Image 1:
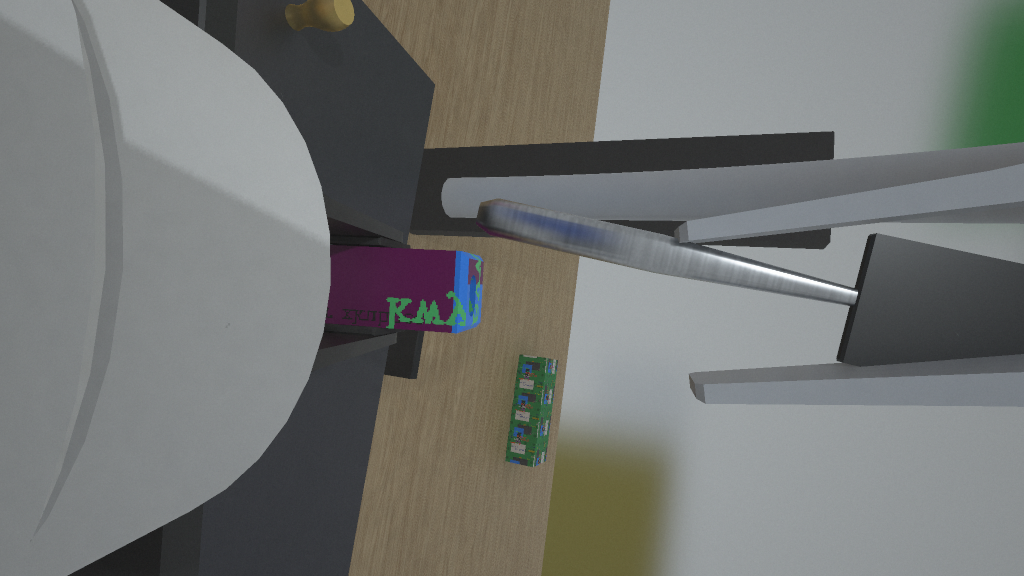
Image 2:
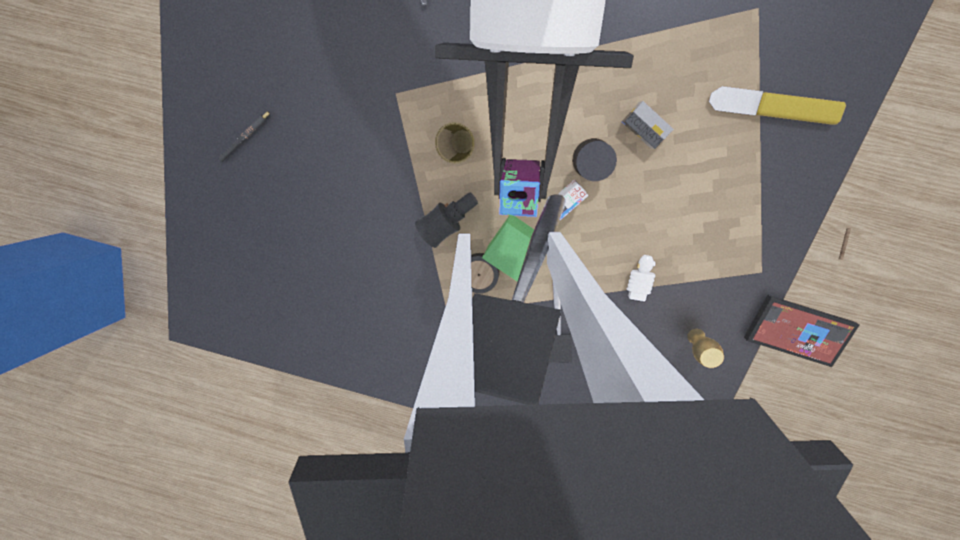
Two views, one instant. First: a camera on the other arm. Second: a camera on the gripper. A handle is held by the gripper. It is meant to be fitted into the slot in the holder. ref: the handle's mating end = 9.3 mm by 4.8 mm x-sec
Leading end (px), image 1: (478, 213)
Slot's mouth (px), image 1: (472, 295)
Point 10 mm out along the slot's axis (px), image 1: (512, 298)
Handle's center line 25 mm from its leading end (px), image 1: (578, 235)
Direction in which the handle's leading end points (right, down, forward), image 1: [-0.97, -0.23, 0.10]
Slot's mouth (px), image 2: (517, 195)
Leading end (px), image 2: (558, 197)
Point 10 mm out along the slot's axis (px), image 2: (516, 203)
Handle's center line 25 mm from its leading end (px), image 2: (549, 219)
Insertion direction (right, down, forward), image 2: [0.13, -0.50, 0.85]
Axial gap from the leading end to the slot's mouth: 0.7 mm
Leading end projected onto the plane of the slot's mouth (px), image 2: (557, 196)
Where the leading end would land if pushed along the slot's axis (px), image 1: (476, 213)
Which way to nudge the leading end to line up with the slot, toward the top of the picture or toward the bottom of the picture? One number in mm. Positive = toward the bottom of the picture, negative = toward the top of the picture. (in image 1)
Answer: 20.4
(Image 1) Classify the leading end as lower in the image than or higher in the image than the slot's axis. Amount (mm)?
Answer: Higher, 20.4 mm
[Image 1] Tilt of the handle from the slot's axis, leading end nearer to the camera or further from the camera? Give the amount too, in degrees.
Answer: Nearer, 3.3 degrees
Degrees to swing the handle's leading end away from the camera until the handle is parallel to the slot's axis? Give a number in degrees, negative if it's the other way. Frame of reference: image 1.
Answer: 3.3
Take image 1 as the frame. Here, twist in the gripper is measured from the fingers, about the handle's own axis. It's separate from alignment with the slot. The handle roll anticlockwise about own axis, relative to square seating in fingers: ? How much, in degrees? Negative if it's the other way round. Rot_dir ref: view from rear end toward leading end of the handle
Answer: 0.0
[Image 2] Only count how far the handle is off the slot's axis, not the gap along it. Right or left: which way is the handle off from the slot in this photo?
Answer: It's off to the right.
